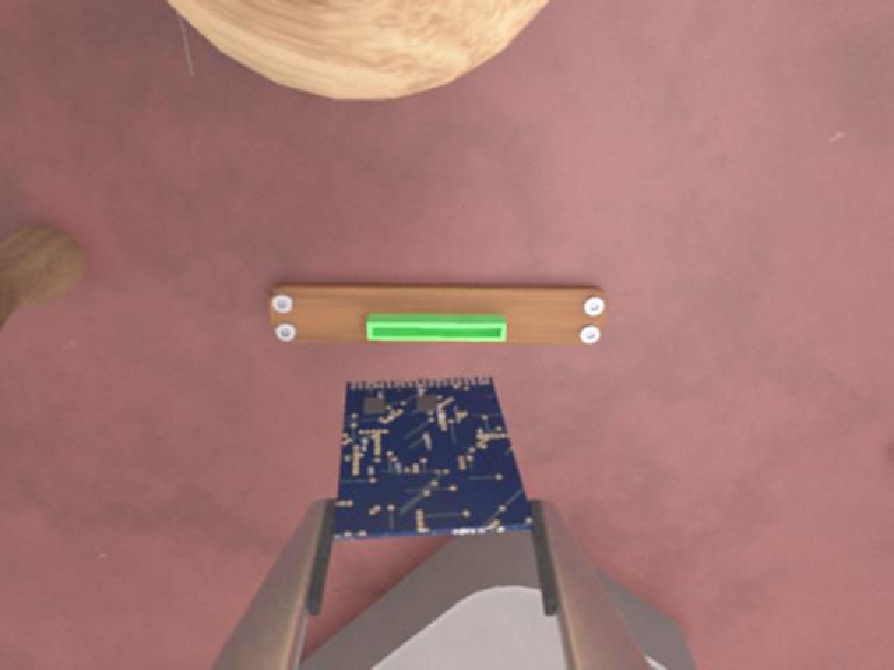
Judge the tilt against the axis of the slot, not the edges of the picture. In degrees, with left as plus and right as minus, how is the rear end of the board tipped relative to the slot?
-5°
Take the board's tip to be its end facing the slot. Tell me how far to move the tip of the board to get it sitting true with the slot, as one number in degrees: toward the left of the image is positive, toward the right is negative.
-5°
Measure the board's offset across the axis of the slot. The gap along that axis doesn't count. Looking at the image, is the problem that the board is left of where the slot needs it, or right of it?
It's left of it.
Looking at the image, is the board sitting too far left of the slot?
Yes
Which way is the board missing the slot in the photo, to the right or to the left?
It's missing it to the left.
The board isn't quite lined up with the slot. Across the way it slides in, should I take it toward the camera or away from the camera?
away
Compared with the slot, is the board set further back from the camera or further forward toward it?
Further forward
